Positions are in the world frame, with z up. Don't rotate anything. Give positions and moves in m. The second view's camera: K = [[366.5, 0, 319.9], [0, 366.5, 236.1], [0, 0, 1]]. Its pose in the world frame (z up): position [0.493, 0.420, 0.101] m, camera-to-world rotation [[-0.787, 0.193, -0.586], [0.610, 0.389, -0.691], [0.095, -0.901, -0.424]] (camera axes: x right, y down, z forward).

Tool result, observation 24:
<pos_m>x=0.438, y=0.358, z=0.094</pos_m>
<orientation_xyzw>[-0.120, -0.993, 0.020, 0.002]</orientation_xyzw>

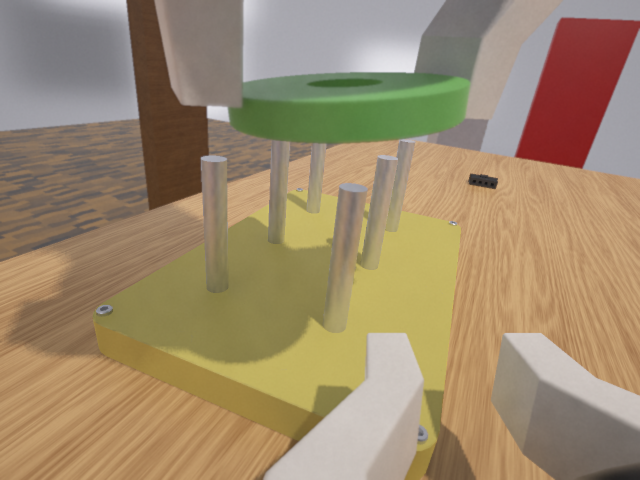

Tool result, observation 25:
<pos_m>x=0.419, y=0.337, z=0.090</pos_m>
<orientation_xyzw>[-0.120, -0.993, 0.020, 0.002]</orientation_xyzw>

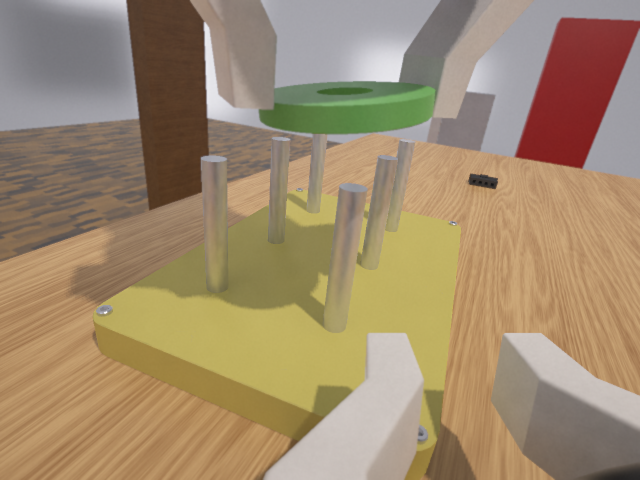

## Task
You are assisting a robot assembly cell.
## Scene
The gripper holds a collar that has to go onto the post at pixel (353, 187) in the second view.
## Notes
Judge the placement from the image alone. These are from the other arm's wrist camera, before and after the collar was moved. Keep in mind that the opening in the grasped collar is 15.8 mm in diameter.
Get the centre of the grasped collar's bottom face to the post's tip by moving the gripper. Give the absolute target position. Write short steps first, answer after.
Now at x=0.419, y=0.337, z=0.090
Move by x=-0.003, y=0.004, z=-0.021
x: 0.419 - 0.003 = 0.416
y: 0.337 + 0.004 = 0.341
z: 0.090 - 0.021 = 0.069
Final answer: x=0.416, y=0.341, z=0.069
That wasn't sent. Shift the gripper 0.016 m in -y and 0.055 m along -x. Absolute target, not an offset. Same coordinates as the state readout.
x=0.364, y=0.321, z=0.090
